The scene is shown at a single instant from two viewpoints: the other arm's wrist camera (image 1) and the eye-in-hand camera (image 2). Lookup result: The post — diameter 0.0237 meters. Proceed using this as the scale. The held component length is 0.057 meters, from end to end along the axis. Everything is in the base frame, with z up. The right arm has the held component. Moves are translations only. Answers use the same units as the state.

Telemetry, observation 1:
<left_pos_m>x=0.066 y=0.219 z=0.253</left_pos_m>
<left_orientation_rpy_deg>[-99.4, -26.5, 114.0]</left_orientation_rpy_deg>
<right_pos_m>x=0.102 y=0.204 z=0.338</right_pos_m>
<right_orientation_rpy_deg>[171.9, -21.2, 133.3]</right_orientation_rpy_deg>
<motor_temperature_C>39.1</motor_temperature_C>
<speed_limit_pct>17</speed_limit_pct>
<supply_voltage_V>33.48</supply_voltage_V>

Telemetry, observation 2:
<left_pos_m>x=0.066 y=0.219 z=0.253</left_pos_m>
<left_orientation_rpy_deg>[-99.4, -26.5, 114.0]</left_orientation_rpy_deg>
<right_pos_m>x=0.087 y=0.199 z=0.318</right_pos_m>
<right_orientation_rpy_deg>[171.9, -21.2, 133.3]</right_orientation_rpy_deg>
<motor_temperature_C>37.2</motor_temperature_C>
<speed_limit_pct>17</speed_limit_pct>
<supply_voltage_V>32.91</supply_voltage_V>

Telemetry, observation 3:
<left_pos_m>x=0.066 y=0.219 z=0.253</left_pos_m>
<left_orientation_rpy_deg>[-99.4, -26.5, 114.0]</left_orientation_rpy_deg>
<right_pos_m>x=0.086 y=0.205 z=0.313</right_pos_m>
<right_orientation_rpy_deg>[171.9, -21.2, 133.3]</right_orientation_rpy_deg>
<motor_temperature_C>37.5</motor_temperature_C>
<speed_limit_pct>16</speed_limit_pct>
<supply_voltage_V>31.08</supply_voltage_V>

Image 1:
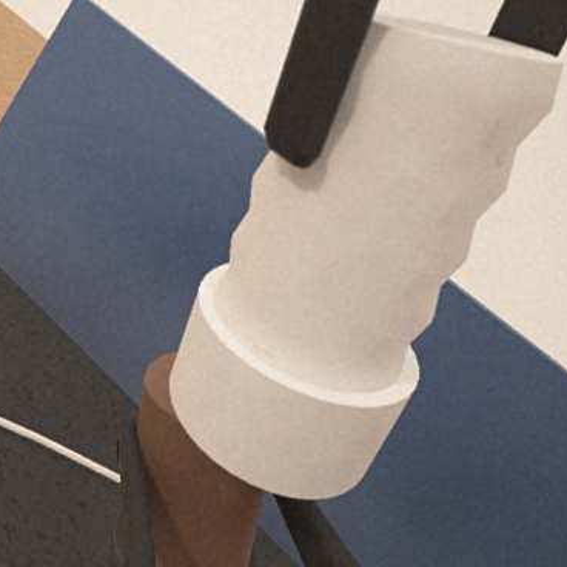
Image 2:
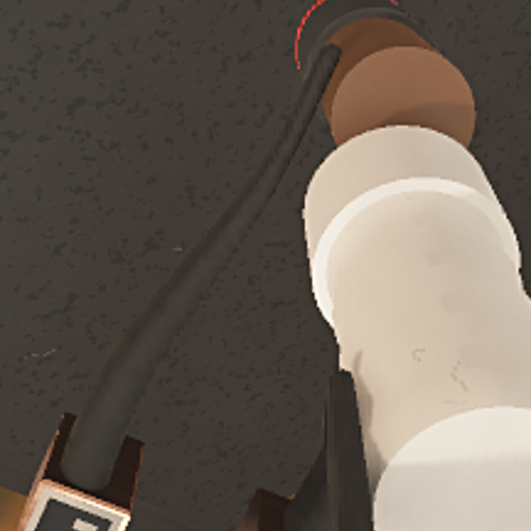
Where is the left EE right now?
x=0.066 y=0.219 z=0.253
